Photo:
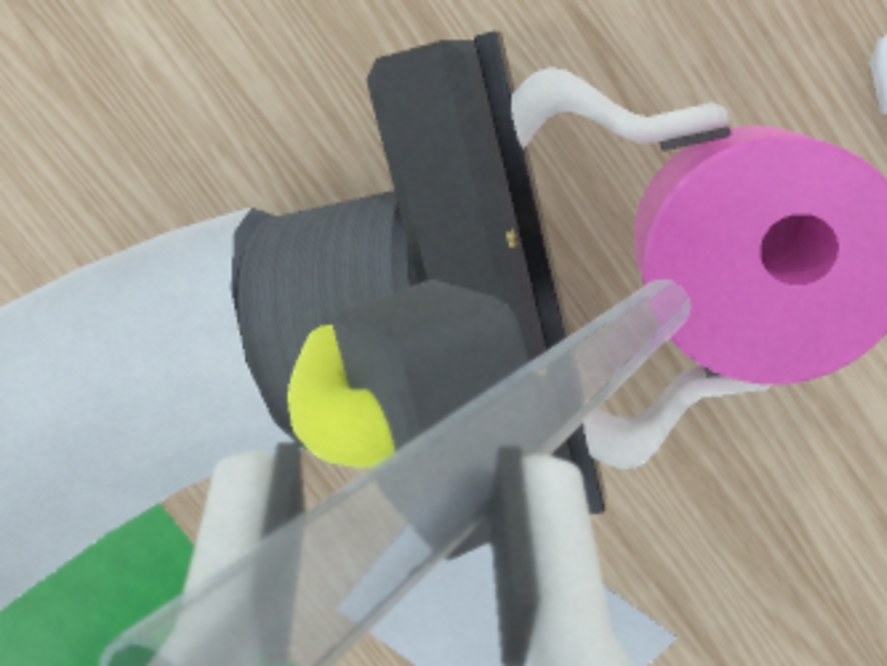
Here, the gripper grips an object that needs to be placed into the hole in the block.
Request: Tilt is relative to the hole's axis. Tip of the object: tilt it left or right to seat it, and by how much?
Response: Left by 20°

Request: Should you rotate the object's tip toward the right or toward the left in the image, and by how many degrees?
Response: Toward the left, 20°

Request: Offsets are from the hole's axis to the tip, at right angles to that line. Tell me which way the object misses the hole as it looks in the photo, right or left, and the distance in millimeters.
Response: Left, 31.0 millimeters

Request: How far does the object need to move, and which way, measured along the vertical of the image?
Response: 7.5 mm toward the top

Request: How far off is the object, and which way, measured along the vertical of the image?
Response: 7.5 mm toward the bottom

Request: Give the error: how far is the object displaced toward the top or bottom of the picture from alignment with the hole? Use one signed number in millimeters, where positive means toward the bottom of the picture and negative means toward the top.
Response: +7.5 mm

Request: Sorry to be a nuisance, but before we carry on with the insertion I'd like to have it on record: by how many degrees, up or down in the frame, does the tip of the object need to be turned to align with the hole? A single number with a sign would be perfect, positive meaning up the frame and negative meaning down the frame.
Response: +4°
